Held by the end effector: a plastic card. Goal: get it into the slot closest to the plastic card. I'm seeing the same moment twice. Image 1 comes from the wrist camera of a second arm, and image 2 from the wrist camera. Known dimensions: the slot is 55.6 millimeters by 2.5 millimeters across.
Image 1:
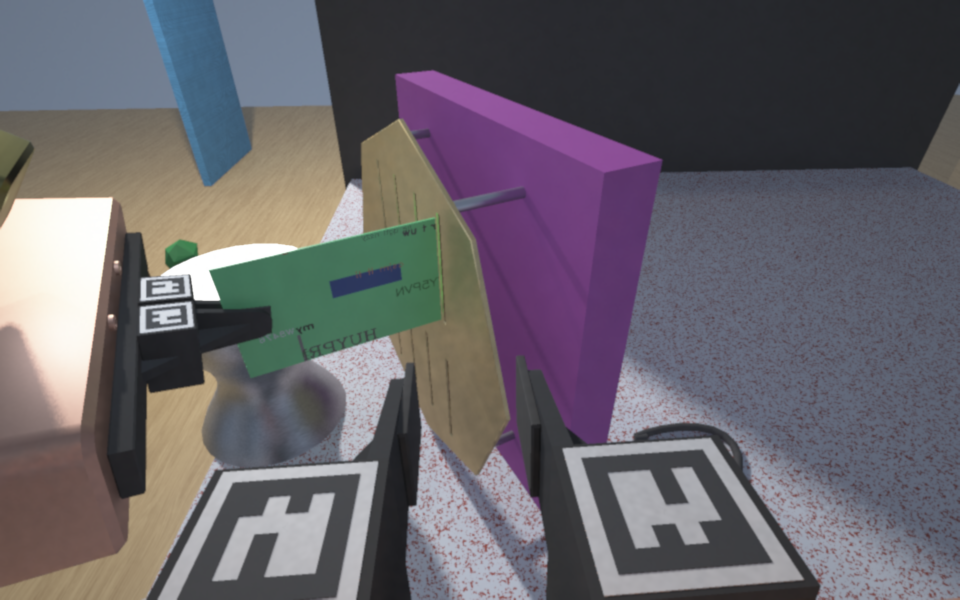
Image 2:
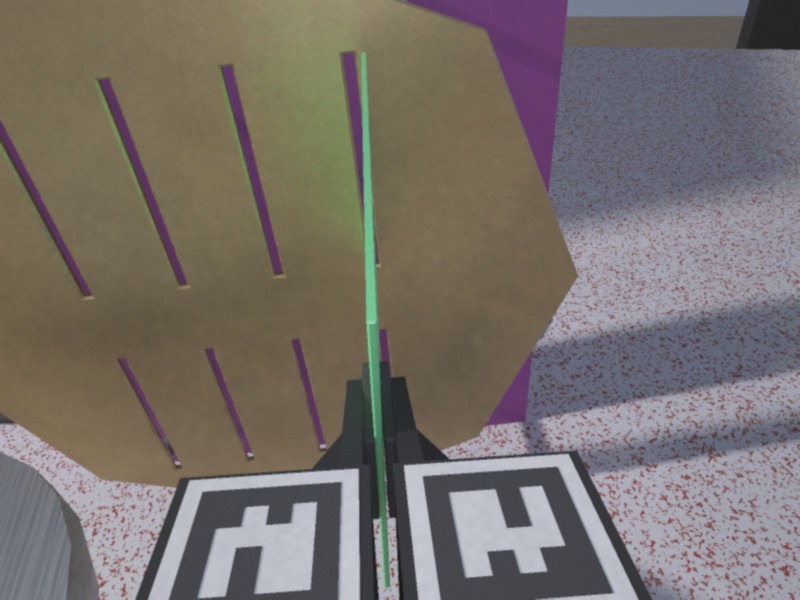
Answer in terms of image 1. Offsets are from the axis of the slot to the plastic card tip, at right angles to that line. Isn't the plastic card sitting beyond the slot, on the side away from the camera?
No

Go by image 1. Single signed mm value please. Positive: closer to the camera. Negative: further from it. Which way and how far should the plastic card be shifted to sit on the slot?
-2

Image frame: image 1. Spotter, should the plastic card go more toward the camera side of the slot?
No

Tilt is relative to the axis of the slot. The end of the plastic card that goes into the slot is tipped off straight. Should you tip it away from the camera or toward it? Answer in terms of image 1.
away
